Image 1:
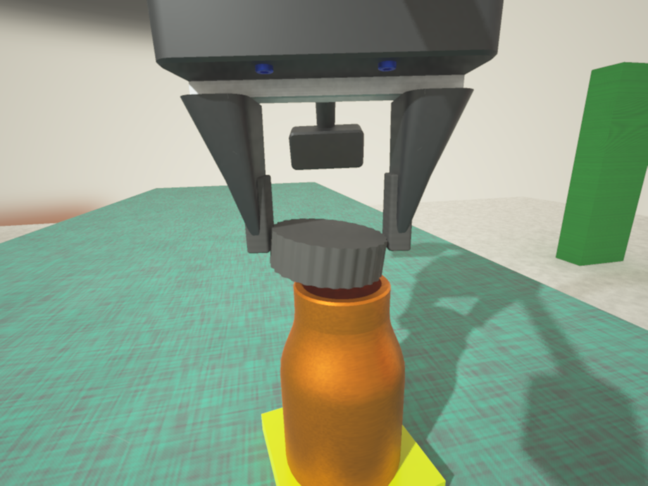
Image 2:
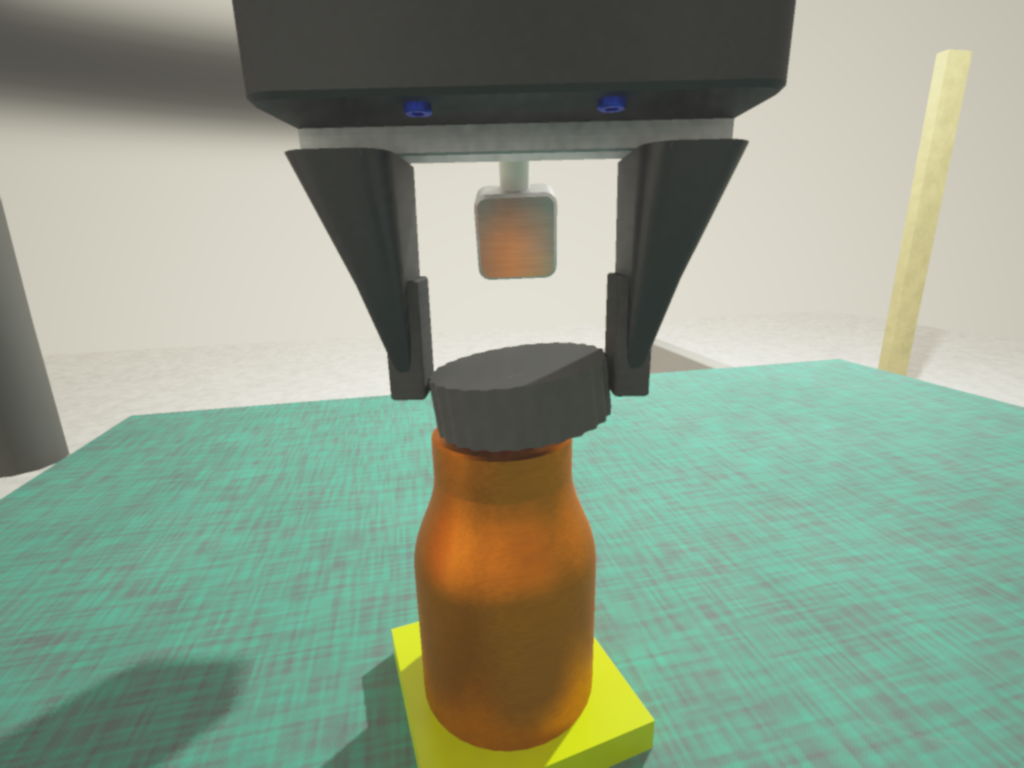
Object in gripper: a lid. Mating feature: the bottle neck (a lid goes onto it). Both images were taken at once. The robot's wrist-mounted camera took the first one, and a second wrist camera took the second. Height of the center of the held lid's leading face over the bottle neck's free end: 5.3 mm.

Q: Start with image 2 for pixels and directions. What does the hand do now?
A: Tilt the lid's back end 7° to the right, pivoting on its leading end. Shift the lid 5.7 mm to the left and 4.2 mm away from the viewer. Then slide it straight on.
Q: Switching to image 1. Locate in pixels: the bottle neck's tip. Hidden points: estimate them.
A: [341, 281]
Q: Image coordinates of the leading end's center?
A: [326, 265]
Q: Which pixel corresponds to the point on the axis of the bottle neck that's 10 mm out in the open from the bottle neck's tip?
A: [341, 256]
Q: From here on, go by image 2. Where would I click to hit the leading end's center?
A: [523, 415]
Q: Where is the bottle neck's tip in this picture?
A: [501, 429]
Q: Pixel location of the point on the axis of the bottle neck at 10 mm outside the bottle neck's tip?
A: [500, 393]
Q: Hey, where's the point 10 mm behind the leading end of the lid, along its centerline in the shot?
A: [518, 377]
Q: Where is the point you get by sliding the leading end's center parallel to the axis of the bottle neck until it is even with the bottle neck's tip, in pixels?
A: [524, 435]
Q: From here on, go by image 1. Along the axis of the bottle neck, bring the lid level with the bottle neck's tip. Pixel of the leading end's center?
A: [326, 277]
